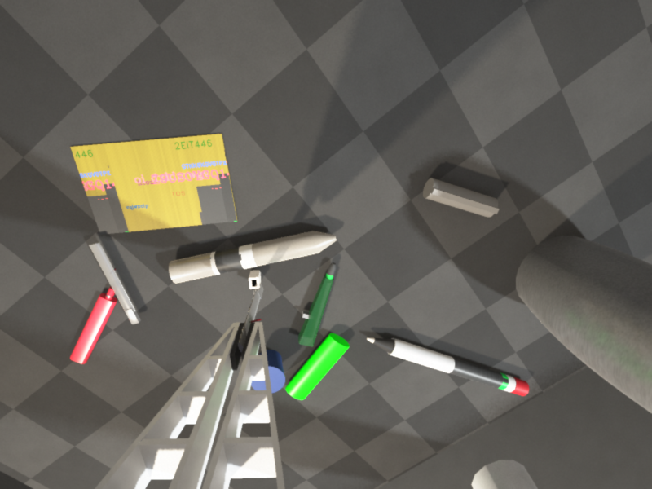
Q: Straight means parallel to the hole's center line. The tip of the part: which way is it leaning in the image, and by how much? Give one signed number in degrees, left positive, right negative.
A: -3.3°
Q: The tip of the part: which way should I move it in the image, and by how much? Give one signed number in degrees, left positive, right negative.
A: 3.3°
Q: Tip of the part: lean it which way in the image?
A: Left
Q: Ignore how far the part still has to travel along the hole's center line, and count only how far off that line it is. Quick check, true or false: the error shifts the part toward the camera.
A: True
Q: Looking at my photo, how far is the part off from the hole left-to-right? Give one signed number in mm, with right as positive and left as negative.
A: +4.0 mm
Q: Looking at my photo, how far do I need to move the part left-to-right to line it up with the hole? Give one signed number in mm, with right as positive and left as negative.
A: -4.0 mm
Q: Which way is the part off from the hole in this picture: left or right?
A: right
